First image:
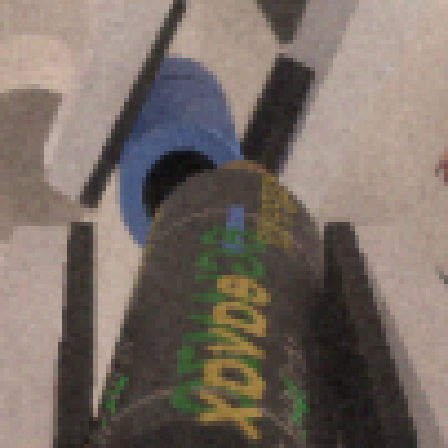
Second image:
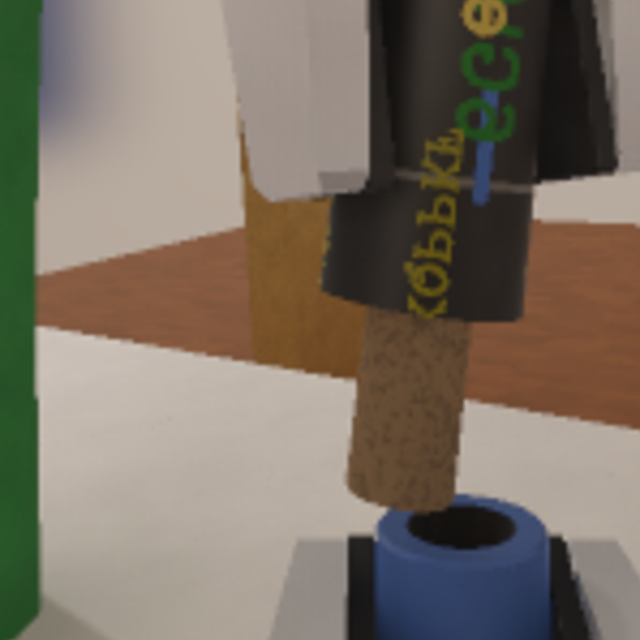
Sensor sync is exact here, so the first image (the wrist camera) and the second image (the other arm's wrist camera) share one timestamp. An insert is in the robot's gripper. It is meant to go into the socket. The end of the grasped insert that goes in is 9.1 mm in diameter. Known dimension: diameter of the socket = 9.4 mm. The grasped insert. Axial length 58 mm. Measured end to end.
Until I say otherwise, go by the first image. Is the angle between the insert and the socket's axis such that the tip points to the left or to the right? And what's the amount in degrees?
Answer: right, 8°
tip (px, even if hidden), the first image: (243,204)
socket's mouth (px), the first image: (184,193)
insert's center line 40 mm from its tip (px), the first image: (218,415)
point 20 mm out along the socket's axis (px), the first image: (195,277)
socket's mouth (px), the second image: (461,525)
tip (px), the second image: (399,494)
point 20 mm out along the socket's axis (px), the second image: (457,278)
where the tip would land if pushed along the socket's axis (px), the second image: (399,540)
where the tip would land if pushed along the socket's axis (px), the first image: (240,191)
